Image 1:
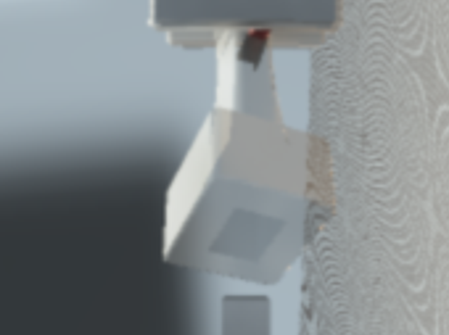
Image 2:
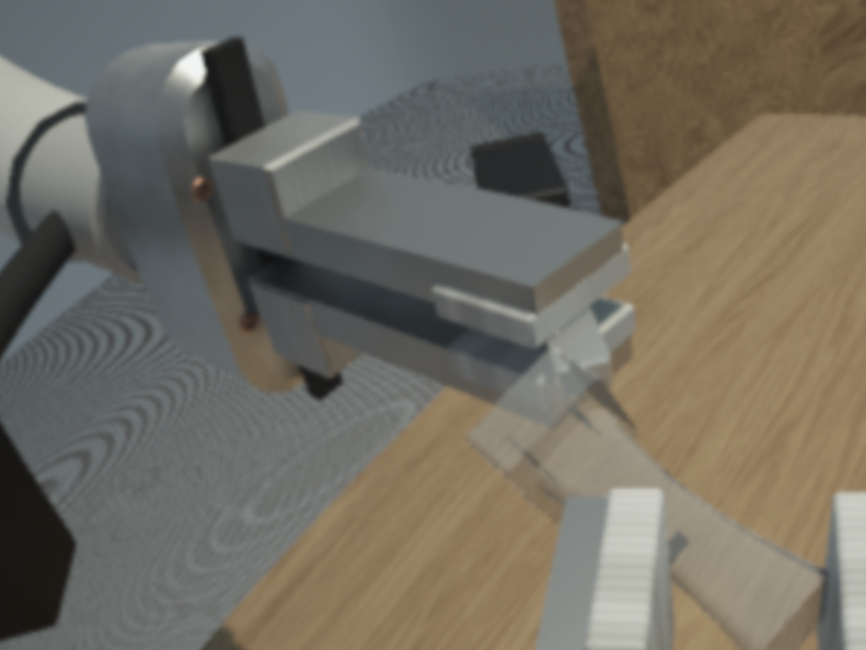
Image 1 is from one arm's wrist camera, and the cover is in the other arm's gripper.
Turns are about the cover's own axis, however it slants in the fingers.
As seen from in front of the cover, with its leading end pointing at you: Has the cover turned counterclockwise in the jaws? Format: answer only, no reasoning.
no
